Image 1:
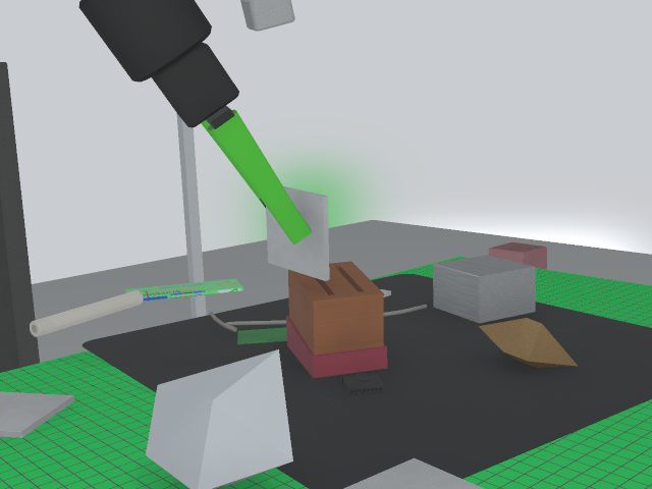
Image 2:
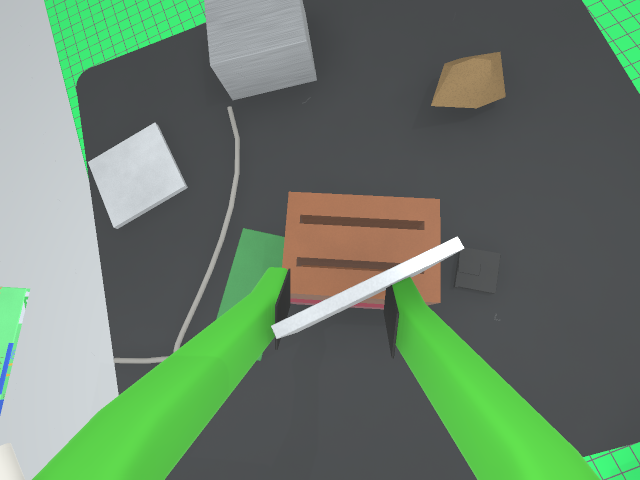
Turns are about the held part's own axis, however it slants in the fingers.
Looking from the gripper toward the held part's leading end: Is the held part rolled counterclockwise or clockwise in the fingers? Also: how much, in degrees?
counterclockwise, 29.0°
